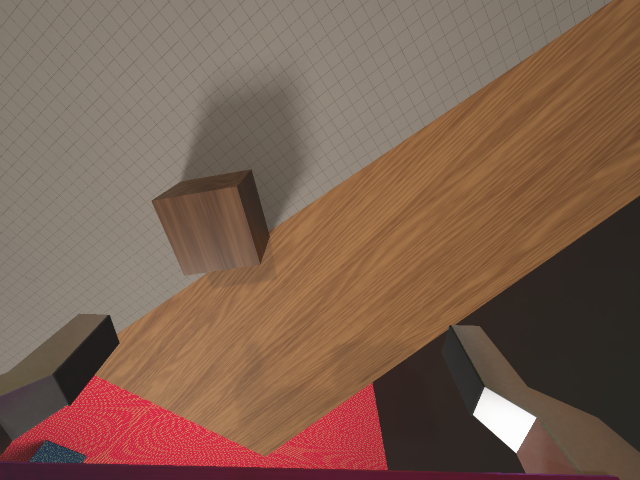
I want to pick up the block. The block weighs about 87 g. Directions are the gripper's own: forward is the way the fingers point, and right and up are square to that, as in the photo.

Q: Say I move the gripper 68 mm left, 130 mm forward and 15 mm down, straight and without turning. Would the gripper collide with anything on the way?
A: No

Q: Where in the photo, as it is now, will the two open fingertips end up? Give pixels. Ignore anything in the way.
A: [135, 214] and [283, 219]

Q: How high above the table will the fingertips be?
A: 22 mm

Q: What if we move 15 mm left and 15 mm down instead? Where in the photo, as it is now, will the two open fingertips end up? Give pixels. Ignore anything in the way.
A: [81, 359] and [392, 368]
